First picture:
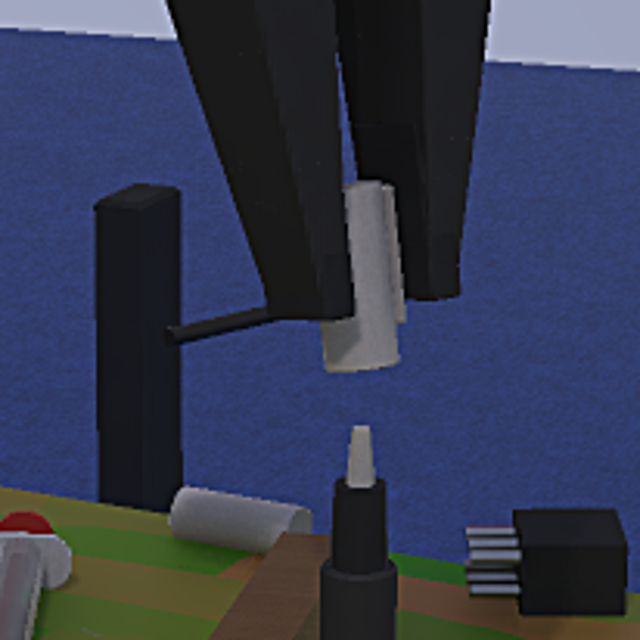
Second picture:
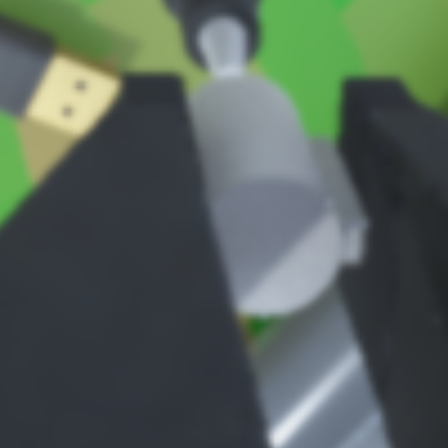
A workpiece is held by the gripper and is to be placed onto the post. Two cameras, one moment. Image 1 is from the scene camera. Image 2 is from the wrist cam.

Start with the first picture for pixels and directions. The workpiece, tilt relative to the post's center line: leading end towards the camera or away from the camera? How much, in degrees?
towards, 9 deg
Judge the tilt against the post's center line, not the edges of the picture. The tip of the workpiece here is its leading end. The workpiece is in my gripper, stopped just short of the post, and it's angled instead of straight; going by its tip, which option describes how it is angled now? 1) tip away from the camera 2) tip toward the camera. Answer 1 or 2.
2
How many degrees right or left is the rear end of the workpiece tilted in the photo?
7° left.
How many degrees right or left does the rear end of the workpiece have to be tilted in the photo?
7° right.
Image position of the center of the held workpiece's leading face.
(362, 366)
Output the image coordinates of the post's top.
(361, 428)
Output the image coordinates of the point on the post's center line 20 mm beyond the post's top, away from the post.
(363, 320)
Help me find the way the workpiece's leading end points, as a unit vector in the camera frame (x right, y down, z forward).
[0.14, 0.97, 0.18]
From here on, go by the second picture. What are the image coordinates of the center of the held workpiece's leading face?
(237, 131)
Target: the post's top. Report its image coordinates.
(229, 79)
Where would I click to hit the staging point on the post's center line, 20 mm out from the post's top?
(246, 172)
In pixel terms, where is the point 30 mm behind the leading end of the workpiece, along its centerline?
(266, 238)
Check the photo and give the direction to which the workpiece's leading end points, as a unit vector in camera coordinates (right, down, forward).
[0.00, -0.26, 0.96]
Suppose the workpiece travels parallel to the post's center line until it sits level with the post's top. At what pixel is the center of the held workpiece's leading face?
(228, 80)
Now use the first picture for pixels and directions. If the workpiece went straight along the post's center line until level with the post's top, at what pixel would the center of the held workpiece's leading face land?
(361, 428)
